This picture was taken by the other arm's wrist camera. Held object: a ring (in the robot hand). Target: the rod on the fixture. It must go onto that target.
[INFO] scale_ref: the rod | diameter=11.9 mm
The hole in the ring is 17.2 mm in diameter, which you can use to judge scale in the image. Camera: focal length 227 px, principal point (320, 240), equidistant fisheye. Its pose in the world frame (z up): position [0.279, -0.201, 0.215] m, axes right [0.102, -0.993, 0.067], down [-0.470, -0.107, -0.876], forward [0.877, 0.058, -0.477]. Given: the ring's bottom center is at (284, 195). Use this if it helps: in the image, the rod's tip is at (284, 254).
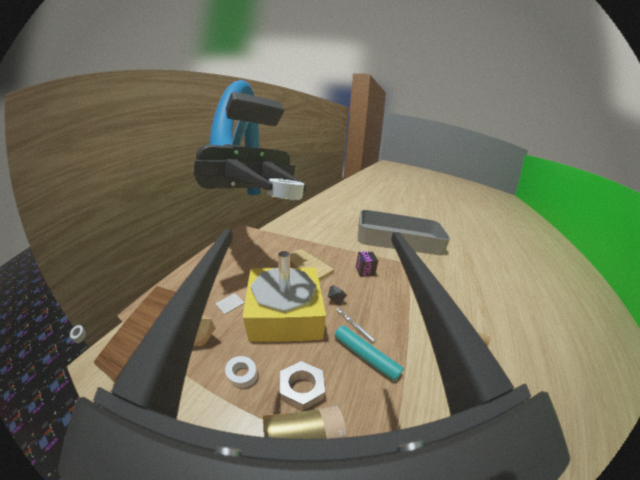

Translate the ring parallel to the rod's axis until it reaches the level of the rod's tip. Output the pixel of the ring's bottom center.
(284, 252)
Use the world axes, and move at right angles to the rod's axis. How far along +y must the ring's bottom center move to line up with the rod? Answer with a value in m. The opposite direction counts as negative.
0.000
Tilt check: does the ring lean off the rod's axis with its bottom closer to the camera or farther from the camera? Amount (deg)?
9° closer
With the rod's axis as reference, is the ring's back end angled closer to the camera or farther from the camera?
Farther
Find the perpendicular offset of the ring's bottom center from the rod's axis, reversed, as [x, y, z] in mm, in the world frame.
[-2.4, 0.2, 0.0]
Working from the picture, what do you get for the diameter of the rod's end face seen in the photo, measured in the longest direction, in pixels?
12
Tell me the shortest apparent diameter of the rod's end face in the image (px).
6
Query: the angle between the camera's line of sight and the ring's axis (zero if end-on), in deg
81
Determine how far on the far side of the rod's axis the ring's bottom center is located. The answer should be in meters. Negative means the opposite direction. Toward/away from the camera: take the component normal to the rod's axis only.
0.002
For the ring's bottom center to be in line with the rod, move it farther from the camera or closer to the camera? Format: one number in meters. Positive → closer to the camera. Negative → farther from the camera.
0.002
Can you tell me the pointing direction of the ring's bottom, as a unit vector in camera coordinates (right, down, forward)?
[-0.17, 0.93, 0.32]
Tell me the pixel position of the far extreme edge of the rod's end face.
(284, 250)
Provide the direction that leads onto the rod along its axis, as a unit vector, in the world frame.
[0.00, 0.00, -1.00]
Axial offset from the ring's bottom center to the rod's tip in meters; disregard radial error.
0.059 m
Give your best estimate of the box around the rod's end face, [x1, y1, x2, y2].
[278, 250, 290, 257]
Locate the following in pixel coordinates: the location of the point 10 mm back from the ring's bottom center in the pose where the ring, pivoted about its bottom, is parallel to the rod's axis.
(284, 185)
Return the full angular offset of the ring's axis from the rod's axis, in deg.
11
